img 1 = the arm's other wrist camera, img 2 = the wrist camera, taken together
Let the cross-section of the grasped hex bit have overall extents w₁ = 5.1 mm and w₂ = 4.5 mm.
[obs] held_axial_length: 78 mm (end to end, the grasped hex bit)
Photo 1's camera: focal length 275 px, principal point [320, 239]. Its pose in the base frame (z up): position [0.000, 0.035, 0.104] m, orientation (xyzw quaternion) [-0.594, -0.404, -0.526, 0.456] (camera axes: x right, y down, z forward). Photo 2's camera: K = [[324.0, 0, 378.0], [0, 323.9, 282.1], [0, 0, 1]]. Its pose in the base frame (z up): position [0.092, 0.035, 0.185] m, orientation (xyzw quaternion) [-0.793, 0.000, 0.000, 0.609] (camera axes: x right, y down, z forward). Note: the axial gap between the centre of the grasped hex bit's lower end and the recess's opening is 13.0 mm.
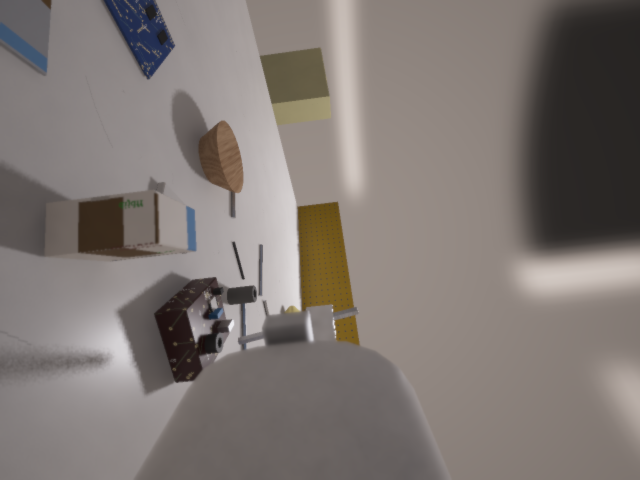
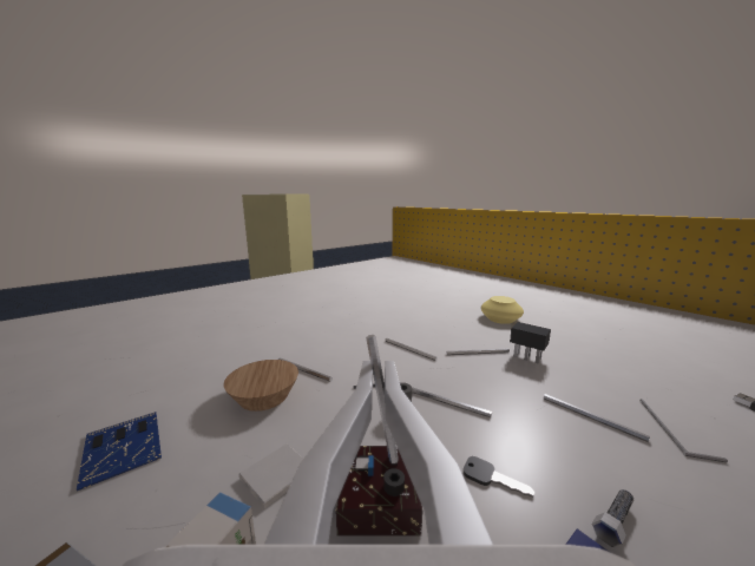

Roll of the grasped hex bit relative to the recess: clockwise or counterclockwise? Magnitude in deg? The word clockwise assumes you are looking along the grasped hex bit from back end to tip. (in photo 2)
Can't tell exactly from this view: somewhere between 22° clockwise and 16° counterclockwise. I'd look again from closer, or from another side.
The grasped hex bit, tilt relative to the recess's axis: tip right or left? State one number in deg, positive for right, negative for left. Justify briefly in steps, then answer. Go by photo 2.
Tip at [394, 460]
50 mm back along its center line: [379, 384]
If it were straight, that would be at [395, 382]
The difference has a component of 15.5 px left
At about 1.89 px/mm, that's 15.5 / 1.89 = 8.2 mm
Its back end leans asin(8.2 / 50) = 9° that way, so its tip points right
Answer: 9
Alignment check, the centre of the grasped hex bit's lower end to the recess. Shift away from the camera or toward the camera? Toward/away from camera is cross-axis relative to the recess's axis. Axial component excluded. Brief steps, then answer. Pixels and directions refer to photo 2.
Photo 2: tip at [394, 460], recess at [394, 477]
Photo 1: tip at [239, 341], recess at [219, 342]
Let g be the gap along the axis, d the offset away from photo 2's camera, and s the offset to the right in photo 2
s ≈ -0.3 mm
In photo 2 it looks 8.1 mm out along the axis: 0.7 g + 0.72 d = 8.1
In photo 1 it looks 11.5 mm out along the axis: 0.92 g + 0.34 d + 0.19 s = 11.5
Solving: g = 13.1 mm, d = -1.5 mm
Answer: away
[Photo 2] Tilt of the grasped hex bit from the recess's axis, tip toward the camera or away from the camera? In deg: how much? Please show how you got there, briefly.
Tip at [394, 460]
50 mm back along its center line: [379, 384]
If it were straight, that would be at [395, 382]
The difference has a component of 0.7 px toward the camera
At about 1.06 px/mm, that's 0.7 / 1.06 = 0.7 mm
Its back end leans asin(0.7 / 50) = 1° that way, so its tip points away from the camera
Answer: 1° away
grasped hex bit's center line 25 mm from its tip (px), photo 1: [276, 331]
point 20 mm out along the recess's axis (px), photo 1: [250, 339]
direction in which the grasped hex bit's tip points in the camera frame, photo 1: [-0.96, 0.27, 0.08]
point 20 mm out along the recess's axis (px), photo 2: [394, 448]
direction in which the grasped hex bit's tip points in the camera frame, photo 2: [0.16, 0.95, 0.26]
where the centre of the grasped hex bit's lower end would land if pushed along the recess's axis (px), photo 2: [393, 479]
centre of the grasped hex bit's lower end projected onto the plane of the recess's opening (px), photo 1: [219, 343]
